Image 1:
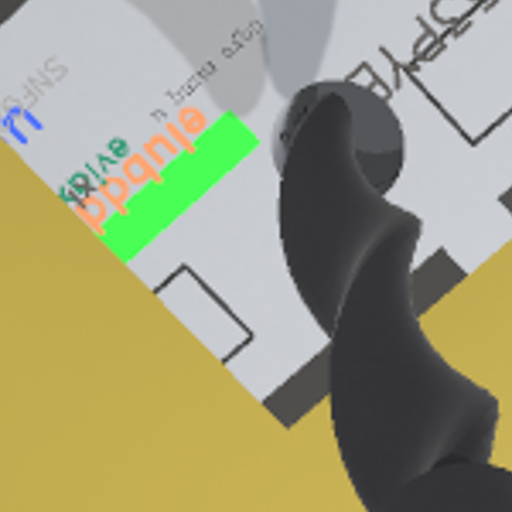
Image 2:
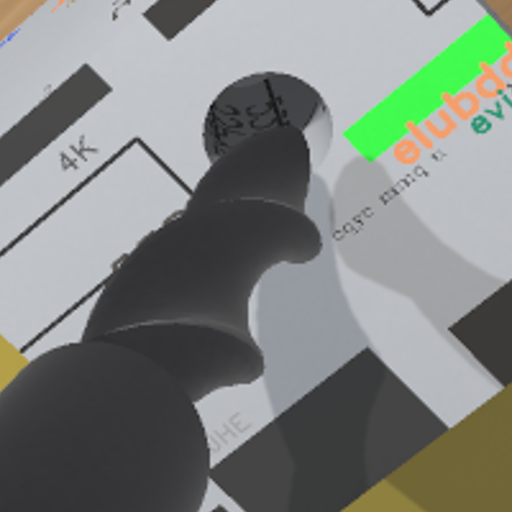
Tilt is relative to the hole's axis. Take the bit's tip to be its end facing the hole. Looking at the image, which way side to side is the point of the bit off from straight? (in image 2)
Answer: Right

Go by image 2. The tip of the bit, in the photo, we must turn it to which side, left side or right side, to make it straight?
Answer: left

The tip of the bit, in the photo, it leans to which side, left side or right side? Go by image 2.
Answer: right

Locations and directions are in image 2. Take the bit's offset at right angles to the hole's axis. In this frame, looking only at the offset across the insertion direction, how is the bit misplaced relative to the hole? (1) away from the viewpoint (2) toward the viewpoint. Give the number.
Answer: 1

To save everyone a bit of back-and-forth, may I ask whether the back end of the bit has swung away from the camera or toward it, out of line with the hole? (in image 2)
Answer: Toward
